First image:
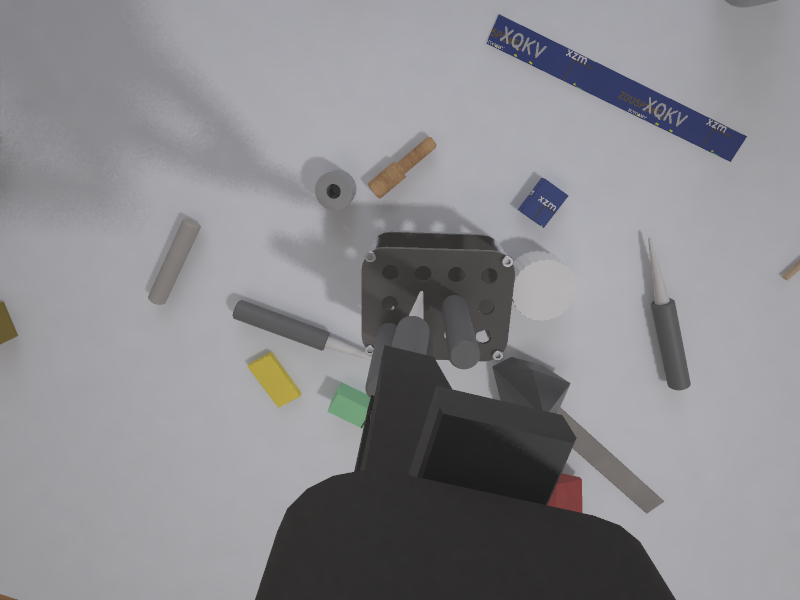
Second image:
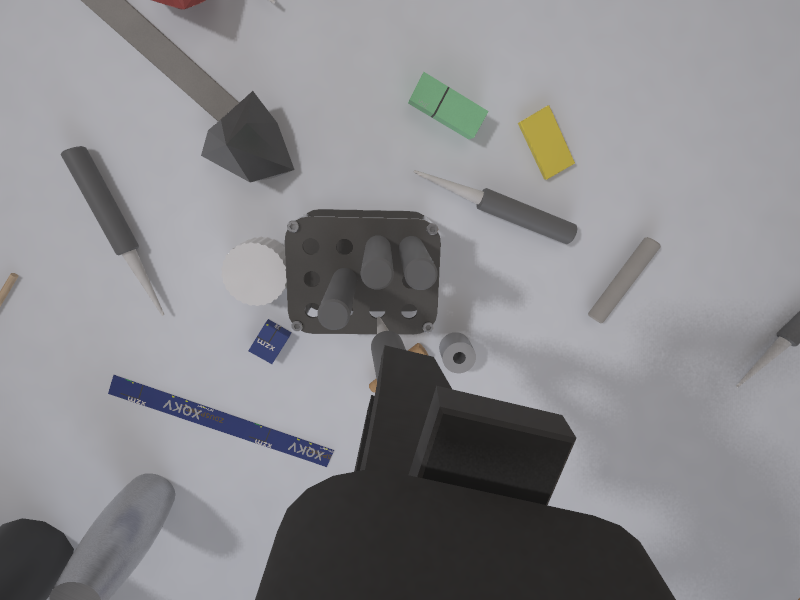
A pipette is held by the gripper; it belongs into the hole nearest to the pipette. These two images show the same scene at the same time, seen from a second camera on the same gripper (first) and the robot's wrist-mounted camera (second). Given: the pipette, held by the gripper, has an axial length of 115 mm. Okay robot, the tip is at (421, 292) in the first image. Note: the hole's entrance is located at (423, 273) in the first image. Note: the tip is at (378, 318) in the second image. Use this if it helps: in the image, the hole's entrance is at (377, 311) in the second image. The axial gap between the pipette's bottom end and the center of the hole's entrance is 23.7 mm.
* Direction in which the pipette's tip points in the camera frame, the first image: [0.12, -0.37, 0.92]
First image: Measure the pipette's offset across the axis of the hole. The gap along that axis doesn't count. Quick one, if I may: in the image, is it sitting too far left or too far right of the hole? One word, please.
left
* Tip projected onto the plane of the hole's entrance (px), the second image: (378, 305)
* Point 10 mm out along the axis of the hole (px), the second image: (377, 316)
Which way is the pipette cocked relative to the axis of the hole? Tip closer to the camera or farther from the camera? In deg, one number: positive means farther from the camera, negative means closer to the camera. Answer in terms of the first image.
-2.8
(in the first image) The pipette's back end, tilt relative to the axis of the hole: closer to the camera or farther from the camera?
Farther
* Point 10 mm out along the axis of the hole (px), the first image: (423, 278)
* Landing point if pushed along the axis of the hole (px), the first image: (421, 279)
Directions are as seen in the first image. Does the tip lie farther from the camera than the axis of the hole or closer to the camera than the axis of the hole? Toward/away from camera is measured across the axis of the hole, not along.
Farther
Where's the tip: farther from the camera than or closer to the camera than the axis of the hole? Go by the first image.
Farther
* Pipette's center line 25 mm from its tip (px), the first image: (417, 310)
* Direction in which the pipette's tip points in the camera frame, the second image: [-0.12, -0.23, 0.97]
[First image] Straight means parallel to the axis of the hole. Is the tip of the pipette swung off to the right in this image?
Yes.
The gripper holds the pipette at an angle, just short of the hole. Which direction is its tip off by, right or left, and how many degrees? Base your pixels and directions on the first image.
Right, 4.8 degrees
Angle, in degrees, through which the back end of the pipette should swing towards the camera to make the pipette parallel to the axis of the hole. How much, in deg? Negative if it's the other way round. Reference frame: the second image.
-3.1
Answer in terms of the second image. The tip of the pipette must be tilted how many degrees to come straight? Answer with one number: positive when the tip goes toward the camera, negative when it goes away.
+3.1°
